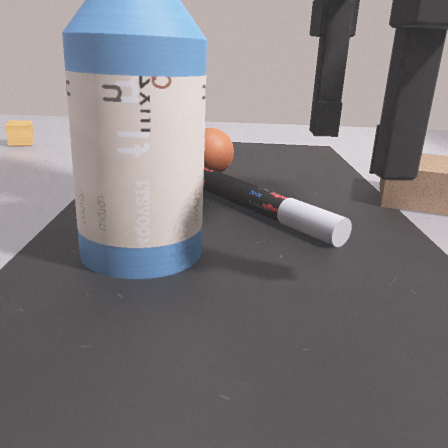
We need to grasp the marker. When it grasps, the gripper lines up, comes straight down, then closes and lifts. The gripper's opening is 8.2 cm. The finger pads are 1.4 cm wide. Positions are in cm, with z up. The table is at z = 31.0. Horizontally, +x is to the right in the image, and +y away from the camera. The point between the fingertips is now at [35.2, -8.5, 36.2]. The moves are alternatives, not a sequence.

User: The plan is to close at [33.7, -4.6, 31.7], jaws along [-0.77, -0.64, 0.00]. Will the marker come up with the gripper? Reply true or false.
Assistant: true

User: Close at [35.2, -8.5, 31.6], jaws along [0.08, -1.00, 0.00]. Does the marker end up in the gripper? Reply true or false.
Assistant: false

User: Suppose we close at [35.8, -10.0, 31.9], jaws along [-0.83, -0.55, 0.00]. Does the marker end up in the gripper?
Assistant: No
